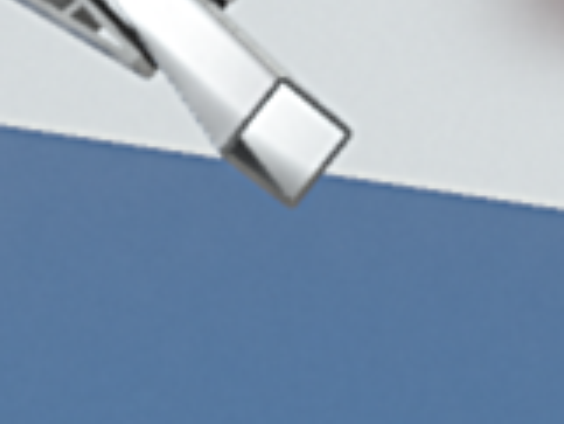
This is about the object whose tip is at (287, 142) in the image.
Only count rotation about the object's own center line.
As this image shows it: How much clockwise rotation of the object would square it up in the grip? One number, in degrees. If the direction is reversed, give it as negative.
9
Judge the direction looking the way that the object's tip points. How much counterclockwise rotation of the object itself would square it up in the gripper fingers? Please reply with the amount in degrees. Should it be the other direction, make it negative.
9
